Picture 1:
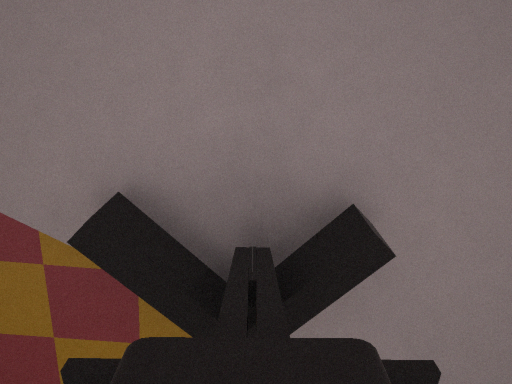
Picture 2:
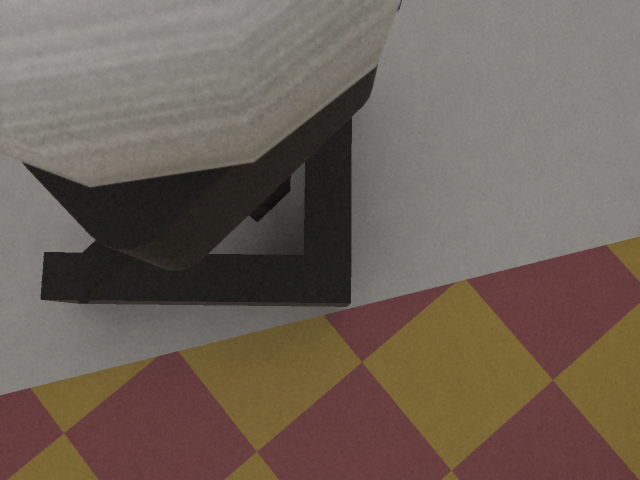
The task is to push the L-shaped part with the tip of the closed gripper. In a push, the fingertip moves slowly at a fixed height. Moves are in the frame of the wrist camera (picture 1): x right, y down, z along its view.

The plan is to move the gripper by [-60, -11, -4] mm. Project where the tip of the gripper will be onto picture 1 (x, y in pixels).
[136, 238]

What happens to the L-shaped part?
It slides, and turns counterclockwise by about 10° (seen from above).
